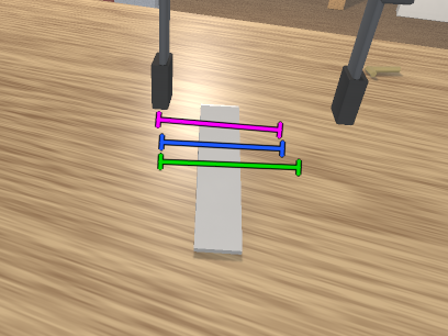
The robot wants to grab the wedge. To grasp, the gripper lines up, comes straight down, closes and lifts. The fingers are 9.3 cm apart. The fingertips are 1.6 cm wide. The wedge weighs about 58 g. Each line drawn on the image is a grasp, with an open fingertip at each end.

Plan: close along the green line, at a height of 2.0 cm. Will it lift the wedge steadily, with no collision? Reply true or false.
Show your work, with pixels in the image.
Open fingertips: (160, 161) and (298, 167)
Way in: clear.
The fingers overlap it by 0.4 cm from their tips.
Width at the pads: 2.8 cm
Once gripped, the pads press on it about 5° from head-on.
Weight: about 58 g
Center of mass: (217, 163), 1.0 cm horizontally from the middle of where it's gripped
The pads can hold that.
Answer: true
